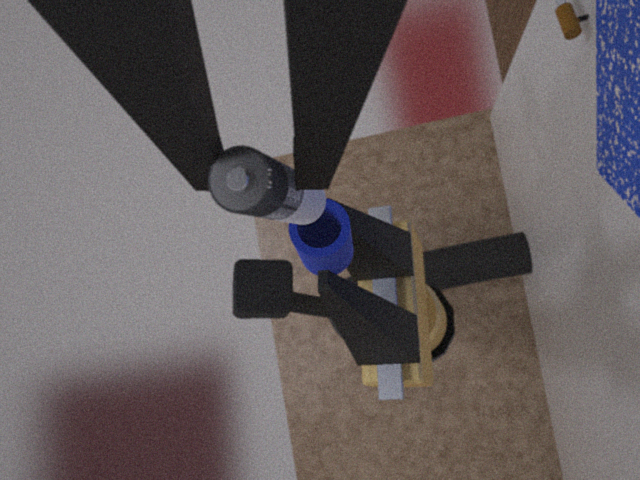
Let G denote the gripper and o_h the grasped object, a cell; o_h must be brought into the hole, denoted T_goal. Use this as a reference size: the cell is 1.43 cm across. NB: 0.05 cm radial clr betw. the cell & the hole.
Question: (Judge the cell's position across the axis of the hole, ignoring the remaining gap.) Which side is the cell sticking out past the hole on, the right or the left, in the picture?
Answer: left

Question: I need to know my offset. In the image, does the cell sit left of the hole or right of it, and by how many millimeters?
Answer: Left of it, 2.3 mm

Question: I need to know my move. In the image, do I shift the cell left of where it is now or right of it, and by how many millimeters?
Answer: Right of it, 2.3 mm

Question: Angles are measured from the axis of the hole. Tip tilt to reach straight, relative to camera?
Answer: 13° toward the camera.

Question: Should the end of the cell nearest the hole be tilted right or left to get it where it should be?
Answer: left
